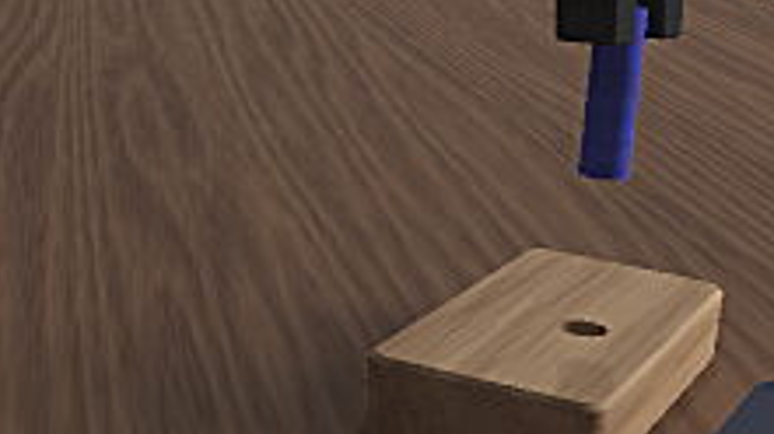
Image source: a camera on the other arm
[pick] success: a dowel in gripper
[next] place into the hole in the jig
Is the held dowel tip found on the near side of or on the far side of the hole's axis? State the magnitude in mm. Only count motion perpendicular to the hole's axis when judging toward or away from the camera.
Hard to tell from this view: somewhere between 5 mm to the near side and 5 mm to the far side. A closer look or another angle would help.
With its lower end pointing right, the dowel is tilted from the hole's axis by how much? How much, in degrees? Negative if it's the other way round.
0
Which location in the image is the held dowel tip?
(602, 174)
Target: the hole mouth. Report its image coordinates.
(583, 328)
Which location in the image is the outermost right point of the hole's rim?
(608, 331)
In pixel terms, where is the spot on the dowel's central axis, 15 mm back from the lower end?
(612, 96)
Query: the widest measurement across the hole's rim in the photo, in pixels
50
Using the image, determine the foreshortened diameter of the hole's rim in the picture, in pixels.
15
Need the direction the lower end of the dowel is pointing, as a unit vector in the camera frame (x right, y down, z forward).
[-0.08, 0.97, 0.24]
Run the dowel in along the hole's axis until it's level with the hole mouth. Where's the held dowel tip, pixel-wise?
(583, 328)
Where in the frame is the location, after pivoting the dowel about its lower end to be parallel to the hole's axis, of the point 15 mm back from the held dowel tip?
(612, 96)
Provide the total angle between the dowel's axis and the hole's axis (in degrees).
0
